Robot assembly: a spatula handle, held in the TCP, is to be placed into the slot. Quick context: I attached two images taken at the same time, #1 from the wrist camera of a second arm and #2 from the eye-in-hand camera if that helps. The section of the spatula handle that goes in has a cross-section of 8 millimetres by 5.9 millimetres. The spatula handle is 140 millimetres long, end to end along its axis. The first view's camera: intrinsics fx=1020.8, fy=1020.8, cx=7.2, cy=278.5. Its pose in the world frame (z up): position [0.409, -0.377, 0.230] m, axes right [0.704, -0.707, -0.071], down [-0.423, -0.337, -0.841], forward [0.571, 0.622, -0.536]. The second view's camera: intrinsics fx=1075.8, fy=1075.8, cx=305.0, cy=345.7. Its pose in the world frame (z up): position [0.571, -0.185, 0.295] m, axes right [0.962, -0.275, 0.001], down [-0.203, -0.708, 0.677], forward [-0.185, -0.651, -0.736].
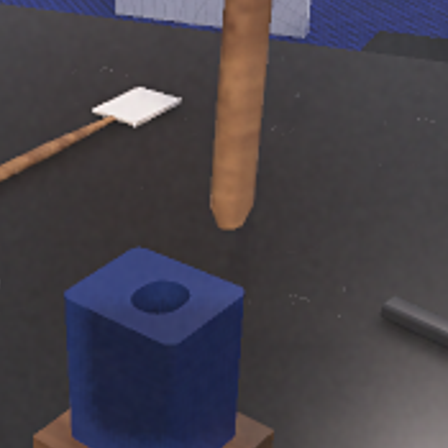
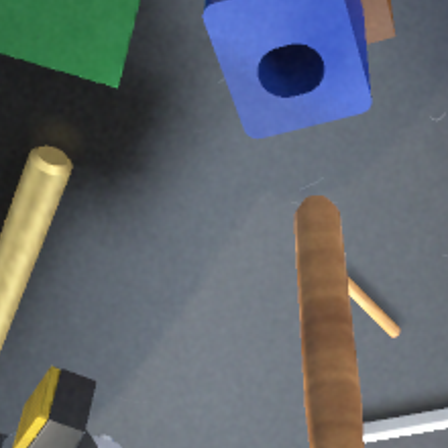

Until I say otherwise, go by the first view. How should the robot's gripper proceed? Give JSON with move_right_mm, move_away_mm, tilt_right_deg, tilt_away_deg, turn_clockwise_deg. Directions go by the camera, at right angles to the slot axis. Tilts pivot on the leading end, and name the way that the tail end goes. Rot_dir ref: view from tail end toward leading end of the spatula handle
{"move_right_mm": -12.2, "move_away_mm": 8.2, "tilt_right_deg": -1, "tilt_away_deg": -2, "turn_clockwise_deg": -13}
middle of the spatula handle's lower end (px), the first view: [230, 223]
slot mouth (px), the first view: [160, 297]
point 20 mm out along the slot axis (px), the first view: [161, 207]
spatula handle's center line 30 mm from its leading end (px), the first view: [243, 58]
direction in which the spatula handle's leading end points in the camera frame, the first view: [0.04, 0.86, 0.51]
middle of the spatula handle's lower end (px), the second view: [315, 204]
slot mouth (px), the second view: [291, 71]
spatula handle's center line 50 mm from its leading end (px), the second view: [333, 407]
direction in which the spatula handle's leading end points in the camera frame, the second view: [-0.04, -0.67, 0.74]
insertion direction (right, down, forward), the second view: [0.00, -0.68, 0.74]
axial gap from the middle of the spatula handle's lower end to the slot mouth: 0.0214 m
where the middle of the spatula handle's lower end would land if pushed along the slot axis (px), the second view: [315, 138]
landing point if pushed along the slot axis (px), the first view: [224, 323]
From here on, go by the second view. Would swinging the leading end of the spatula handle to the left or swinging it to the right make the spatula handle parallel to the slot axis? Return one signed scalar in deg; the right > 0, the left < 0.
2.4
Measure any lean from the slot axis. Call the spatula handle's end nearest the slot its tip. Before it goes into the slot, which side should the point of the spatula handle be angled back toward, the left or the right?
It should be angled back toward the right.
